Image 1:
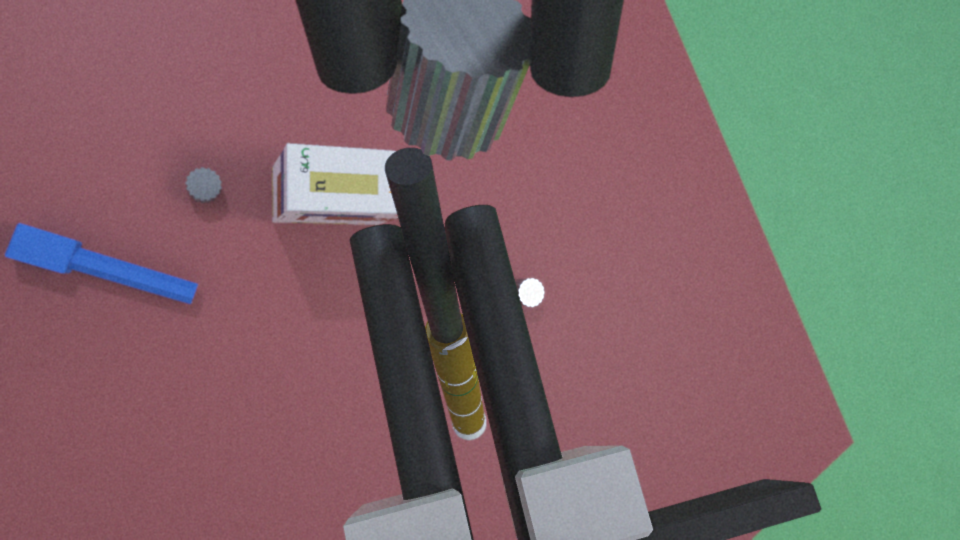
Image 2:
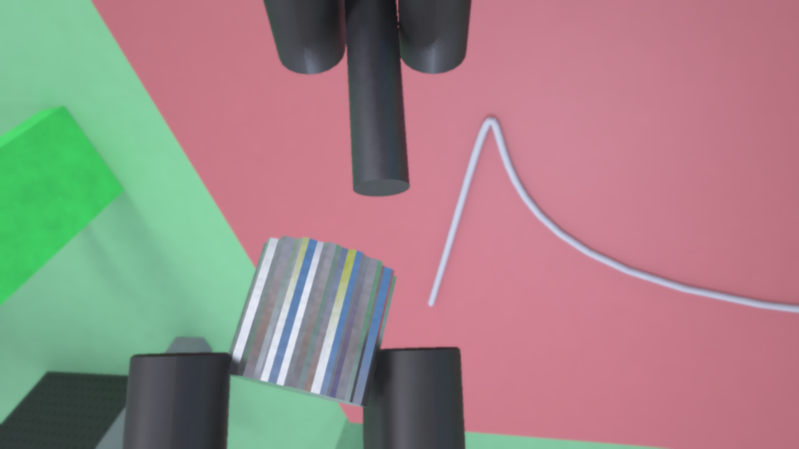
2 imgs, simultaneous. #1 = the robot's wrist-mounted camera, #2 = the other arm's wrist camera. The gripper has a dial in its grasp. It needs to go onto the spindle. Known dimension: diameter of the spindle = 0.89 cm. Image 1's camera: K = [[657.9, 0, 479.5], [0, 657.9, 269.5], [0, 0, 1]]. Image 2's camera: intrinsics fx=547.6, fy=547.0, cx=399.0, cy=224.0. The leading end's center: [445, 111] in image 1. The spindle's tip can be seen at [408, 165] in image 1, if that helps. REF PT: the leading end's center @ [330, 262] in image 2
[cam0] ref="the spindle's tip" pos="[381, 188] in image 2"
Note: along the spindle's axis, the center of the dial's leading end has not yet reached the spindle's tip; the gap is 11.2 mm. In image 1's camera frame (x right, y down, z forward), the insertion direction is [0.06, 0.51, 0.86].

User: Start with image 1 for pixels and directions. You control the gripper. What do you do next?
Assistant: Swing the dial's tail end 16.3° left and 6.3° farther from the camera, pivoting on its leading end. Move the dial 8 mm left and 1 mm closer to the camera. Then slide it straight on.
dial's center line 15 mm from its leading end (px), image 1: [464, 45]
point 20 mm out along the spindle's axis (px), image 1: [388, 83]
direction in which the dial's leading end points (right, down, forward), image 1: [-0.24, 0.45, 0.86]
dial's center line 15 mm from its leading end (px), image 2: [303, 361]
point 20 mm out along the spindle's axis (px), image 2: [389, 317]
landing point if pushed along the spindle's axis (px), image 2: [328, 191]
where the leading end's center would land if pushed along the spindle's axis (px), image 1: [452, 155]
